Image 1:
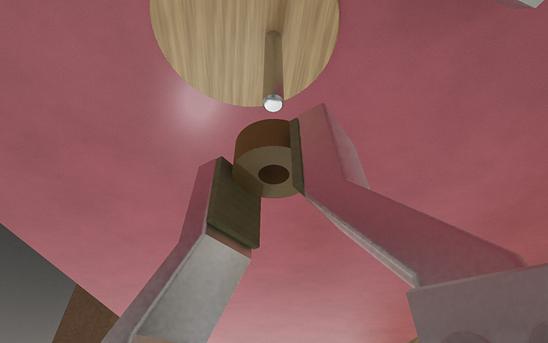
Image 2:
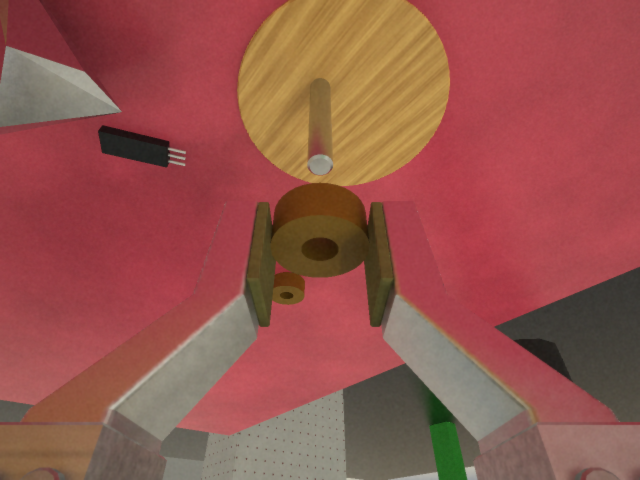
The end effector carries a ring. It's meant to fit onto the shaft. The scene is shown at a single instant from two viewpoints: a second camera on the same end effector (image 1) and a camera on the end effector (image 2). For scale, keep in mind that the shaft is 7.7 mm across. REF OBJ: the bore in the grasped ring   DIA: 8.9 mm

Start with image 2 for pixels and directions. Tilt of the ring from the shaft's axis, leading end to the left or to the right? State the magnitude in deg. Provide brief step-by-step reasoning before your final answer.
Leading end at x=319, y=217
10 mm back along its center line: x=319, y=247
If it were straight, that would be at x=319, y=247
The difference has a component of 0.0 px to the right
At about 4.2 px/mm, that's 0.0 / 4.2 = 0.0 mm
Its back end leans asin(0.0 / 10) = 0° that way
Answer: 0 degrees
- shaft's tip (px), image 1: x=273, y=104
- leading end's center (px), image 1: x=273, y=147
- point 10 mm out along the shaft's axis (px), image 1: x=273, y=124
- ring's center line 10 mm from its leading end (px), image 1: x=273, y=172
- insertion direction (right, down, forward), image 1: [0.00, -0.76, 0.65]
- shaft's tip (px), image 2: x=320, y=166
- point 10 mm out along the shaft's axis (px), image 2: x=320, y=189
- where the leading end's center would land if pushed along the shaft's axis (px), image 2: x=319, y=166
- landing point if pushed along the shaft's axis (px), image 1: x=273, y=105
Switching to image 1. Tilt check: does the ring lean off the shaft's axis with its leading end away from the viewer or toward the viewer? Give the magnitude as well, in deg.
0 degrees
